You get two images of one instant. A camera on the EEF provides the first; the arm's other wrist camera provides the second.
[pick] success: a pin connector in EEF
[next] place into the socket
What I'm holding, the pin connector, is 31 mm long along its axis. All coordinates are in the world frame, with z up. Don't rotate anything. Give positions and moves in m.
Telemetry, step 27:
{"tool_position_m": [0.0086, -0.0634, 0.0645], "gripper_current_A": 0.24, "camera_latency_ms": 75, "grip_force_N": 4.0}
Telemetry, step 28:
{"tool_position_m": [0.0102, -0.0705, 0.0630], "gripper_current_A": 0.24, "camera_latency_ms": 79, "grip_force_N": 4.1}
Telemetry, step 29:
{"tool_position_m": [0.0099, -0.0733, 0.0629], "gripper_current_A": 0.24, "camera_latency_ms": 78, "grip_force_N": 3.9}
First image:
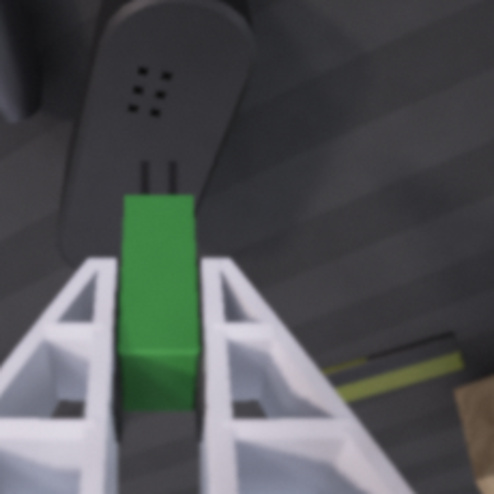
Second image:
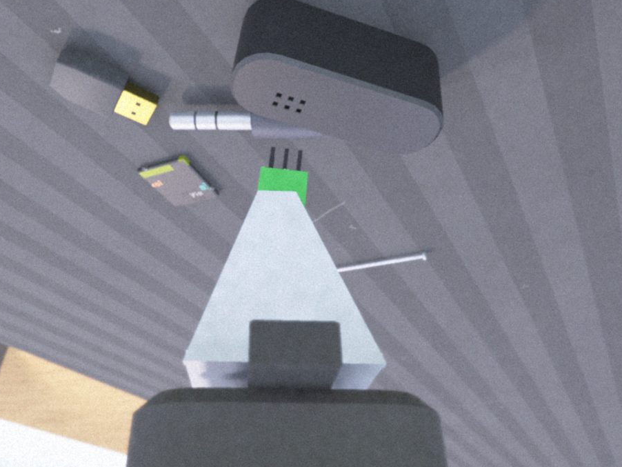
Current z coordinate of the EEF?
0.0629

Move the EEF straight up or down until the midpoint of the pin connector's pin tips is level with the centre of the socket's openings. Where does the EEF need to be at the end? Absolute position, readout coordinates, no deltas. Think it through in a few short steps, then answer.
Now at [0.0099, -0.0733, 0.0629]
Move by [0.0000, 0.0000, -0.0197]
x: 0.0099 + 0.0000 = 0.0099
y: -0.0733 + 0.0000 = -0.0733
z: 0.0629 - 0.0197 = 0.0432
Answer: [0.0099, -0.0733, 0.0432]

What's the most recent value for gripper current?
0.24 A

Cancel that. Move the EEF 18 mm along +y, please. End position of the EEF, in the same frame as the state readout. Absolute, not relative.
[0.0099, -0.0553, 0.0629]
